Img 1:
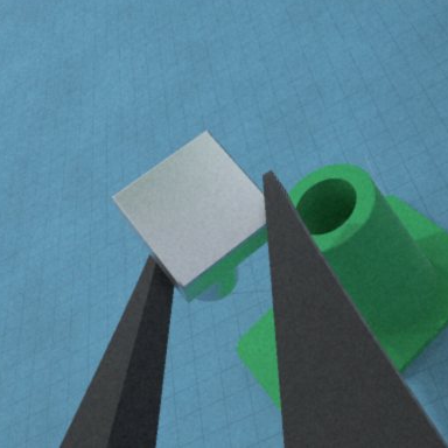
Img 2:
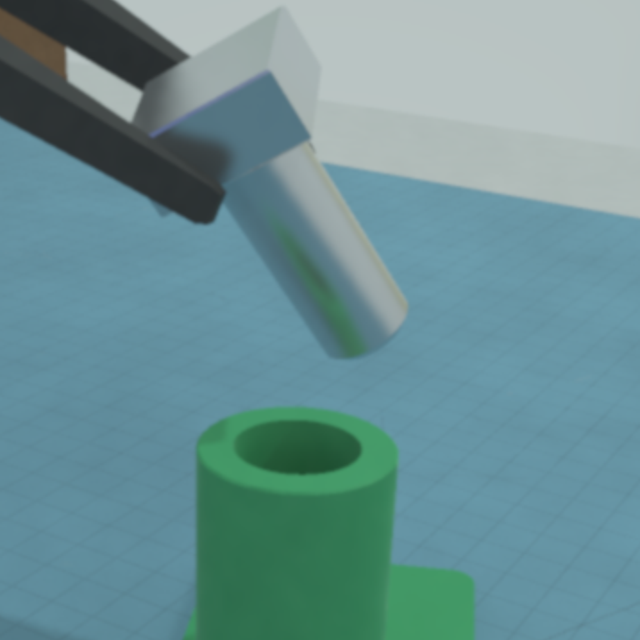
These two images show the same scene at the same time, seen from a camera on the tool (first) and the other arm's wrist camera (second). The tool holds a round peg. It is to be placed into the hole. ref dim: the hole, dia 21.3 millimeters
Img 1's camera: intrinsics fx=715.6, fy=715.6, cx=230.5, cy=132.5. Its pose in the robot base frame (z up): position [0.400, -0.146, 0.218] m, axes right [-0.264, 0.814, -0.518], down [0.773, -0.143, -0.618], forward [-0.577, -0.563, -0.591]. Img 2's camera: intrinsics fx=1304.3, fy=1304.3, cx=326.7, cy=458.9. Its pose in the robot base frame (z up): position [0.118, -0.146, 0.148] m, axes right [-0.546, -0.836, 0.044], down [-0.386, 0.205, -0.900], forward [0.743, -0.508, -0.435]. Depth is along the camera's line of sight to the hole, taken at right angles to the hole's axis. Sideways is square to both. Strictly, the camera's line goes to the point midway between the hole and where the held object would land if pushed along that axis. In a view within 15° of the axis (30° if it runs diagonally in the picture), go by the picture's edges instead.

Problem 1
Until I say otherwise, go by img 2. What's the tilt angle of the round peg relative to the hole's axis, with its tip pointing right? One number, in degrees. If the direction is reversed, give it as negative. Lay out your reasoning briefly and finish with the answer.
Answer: Tip at [370, 334]
50 mm back along its center line: [228, 116]
If it were straight, that would be at [387, 63]
The difference has a component of 155.4 px left
At about 5.81 px/mm, that's 155.4 / 5.81 = 26.7 mm
Its upper end leans asin(26.7 / 50) = 32° that way, so its tip points right
Final answer: +32
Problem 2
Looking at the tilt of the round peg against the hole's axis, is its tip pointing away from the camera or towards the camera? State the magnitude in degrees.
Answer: away, 12 deg
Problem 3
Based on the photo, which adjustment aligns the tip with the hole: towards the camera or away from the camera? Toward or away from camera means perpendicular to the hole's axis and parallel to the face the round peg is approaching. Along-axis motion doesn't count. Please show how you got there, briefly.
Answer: Img 2: tip at [370, 334], hole at [297, 446]
Img 1: tip at [209, 274], hole at [325, 205]
Let g be the gap along the axis, d the offset away from img 2's camera, and s the offset to the right in img 2
s ≈ 11.8 mm
In img 2 it looks 21.8 mm out along the axis: 0.9 g + 0.43 d - 0.01 s = 21.8
In img 1 it looks -41.5 mm across the axis (right is positive): -0.97 d - 0.24 s = -41.5
Solving: g = 5.3 mm, d = 39.9 mm
Final answer: towards
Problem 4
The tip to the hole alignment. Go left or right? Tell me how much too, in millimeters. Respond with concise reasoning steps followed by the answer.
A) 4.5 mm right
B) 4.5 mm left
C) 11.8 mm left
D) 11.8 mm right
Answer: Tip at [370, 334], hole at [297, 446]
Gap along the axis ≈ 5.5 mm
Pushed straight in, it lands at [368, 361]
Its miss has a component of 66.3 px right
Scale that way ≈ 5.61 px/mm
Offset = 66.3 / 5.61 = 11.8 mm
Final answer: C
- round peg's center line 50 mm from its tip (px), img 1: [198, 216]
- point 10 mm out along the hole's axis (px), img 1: [310, 187]
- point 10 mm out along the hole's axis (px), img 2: [299, 390]
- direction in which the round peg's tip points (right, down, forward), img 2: [0.50, 0.69, 0.51]
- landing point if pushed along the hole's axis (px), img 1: [219, 283]
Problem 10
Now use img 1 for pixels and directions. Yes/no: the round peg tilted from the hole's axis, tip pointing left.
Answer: yes
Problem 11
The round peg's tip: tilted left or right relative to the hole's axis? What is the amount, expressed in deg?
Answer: left, 14 deg
